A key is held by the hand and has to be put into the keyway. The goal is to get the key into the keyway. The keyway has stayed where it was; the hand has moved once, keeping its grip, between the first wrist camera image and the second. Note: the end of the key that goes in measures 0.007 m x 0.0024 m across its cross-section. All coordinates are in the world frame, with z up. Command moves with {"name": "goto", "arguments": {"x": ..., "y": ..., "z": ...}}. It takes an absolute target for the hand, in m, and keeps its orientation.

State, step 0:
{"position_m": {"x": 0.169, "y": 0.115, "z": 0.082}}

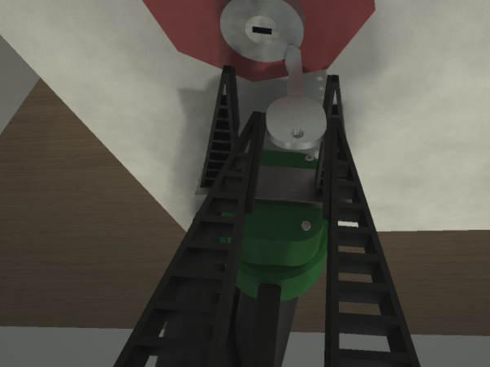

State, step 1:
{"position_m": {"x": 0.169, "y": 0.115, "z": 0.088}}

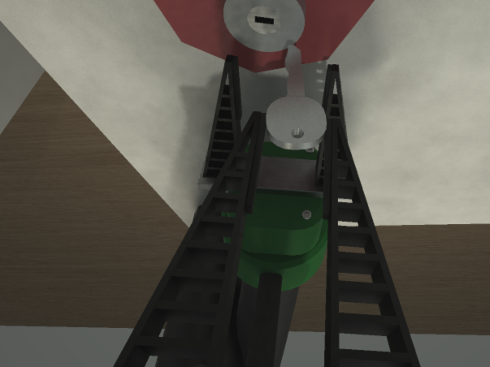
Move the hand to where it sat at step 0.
{"name": "goto", "arguments": {"x": 0.169, "y": 0.115, "z": 0.082}}

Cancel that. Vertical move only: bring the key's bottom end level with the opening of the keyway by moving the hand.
{"name": "goto", "arguments": {"x": 0.169, "y": 0.115, "z": 0.080}}
